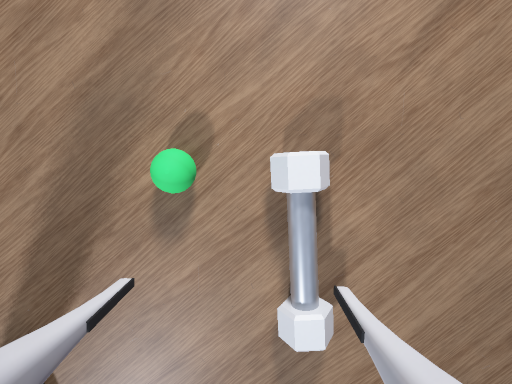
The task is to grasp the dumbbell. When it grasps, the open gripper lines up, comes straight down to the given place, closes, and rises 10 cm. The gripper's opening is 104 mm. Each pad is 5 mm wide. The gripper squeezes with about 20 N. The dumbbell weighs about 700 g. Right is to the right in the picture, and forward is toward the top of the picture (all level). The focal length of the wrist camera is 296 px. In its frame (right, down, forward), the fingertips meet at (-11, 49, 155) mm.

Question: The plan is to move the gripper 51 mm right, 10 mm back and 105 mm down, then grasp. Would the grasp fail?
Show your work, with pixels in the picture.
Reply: Open fingertips: (242, 243) and (360, 248)
Their height above the table: 15 mm
Way in: clear.
The fingers overlap it by 18 mm from their tips.
Width at the pads: 23 mm
Once gripped, the pads press on it about 5° from head-on.
Weight: about 700 g
Center of mass: (302, 248), 1 mm horizontally from the middle of where it's gripped
The pads can hold that.
Answer: No.

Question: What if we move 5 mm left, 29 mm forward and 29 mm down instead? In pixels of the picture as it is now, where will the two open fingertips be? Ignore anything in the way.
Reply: (143, 216) and (313, 223)

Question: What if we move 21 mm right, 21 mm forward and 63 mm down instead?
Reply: (197, 218) and (340, 224)
